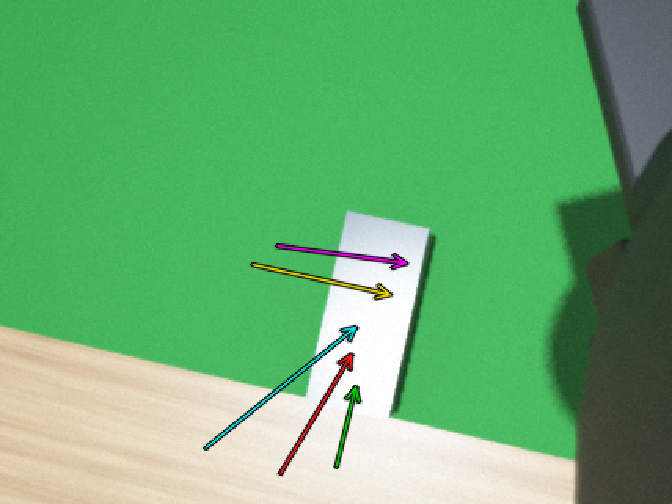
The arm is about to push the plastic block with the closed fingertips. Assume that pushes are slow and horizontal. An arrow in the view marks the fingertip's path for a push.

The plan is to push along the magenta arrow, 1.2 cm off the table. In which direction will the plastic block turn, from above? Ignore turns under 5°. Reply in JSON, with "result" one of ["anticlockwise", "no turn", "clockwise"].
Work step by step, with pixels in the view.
The push goes from (277, 245) to (405, 263).
In the view, it goes mostly right.
The center of mass is at (371, 316).
The push's line passes above the center of mass.
Pushing right, above the center of mass, turns it clockwise.
Answer: {"result": "clockwise"}
